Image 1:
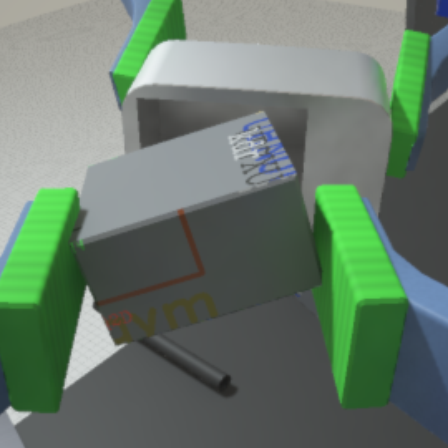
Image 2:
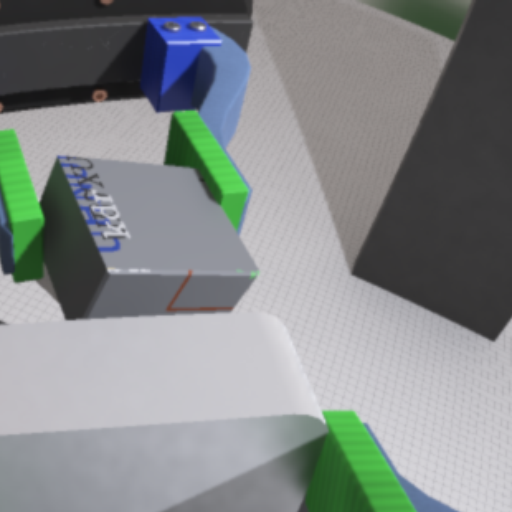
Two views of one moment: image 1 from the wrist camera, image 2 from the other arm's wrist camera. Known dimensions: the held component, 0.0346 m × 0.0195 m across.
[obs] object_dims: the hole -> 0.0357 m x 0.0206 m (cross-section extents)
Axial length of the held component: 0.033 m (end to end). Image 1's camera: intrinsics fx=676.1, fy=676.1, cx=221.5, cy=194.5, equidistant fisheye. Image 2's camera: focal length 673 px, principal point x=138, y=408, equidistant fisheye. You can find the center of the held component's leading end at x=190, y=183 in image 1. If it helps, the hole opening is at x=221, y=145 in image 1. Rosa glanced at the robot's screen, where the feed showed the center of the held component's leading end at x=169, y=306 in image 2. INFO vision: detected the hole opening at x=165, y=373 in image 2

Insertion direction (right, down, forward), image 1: [0.14, -0.58, 0.80]
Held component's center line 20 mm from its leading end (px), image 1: x=196, y=228
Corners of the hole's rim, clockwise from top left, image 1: x=136, y=97, x=308, y=109, x=301, y=191, x=142, y=178
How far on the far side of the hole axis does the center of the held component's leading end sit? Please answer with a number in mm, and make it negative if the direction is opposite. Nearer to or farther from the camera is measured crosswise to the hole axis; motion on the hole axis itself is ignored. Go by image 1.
-1
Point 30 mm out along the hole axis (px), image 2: x=140, y=272
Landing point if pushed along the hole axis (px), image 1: x=204, y=138
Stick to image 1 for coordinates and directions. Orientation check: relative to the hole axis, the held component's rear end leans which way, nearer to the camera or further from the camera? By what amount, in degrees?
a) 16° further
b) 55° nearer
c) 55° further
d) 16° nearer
d
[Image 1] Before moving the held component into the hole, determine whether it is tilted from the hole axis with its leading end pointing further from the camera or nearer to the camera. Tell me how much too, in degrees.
16° further
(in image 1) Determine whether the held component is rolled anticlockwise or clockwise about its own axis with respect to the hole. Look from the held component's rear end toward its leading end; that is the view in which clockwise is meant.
Anticlockwise
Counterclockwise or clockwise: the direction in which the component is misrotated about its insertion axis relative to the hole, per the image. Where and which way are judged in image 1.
counterclockwise
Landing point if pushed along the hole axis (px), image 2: x=185, y=366
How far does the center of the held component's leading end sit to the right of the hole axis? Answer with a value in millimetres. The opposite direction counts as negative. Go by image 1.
-4
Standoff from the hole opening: 17 mm
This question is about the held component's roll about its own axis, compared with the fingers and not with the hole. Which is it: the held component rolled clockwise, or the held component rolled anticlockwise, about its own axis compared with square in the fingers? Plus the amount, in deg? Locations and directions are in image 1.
17° anticlockwise
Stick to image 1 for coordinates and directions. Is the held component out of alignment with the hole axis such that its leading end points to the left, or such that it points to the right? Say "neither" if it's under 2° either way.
Left
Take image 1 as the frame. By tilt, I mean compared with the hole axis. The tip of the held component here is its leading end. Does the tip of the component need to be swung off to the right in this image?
Yes.
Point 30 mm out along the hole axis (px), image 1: x=197, y=234
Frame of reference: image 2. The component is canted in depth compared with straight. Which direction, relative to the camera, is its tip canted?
Away from the camera
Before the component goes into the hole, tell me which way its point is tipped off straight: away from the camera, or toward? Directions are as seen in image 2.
Away
